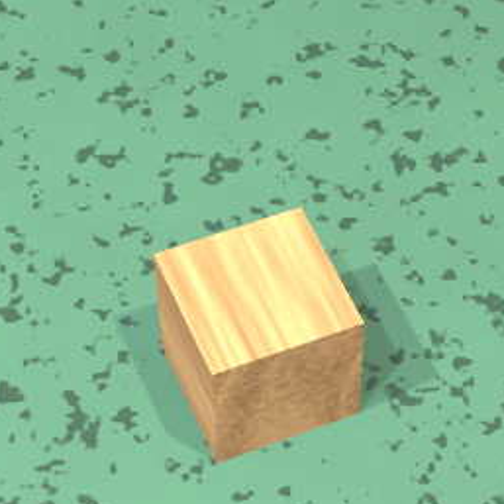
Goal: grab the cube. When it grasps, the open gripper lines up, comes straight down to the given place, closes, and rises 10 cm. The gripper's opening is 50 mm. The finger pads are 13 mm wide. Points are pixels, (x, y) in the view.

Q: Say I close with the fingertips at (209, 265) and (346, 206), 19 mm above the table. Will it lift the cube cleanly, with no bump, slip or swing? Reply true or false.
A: false
